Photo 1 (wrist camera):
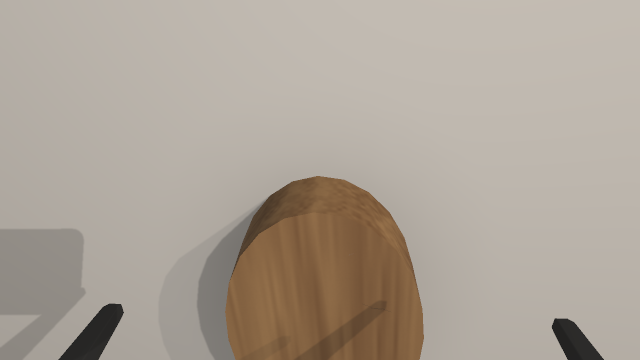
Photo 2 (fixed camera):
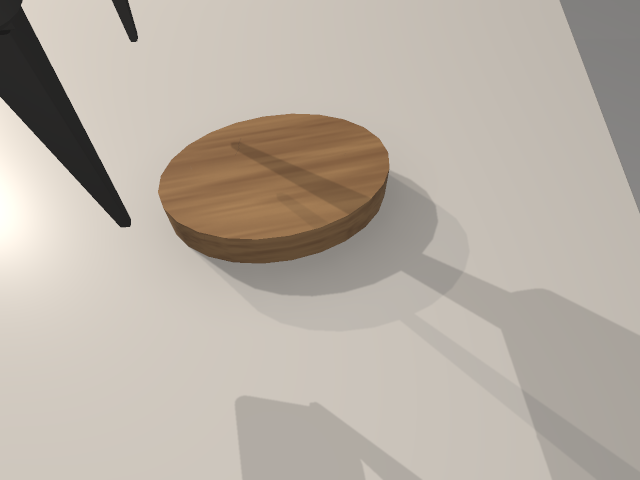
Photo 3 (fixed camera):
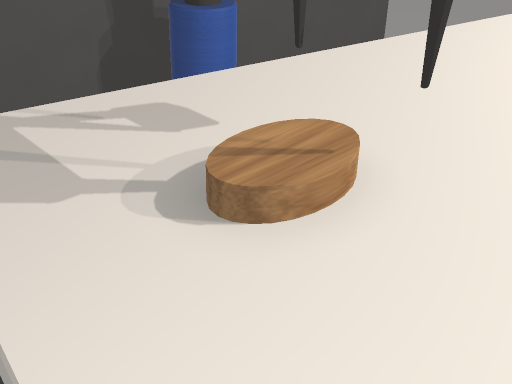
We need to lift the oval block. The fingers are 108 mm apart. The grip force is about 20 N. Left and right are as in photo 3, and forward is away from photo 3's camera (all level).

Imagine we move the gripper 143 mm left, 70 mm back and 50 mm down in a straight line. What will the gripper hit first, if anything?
Nothing
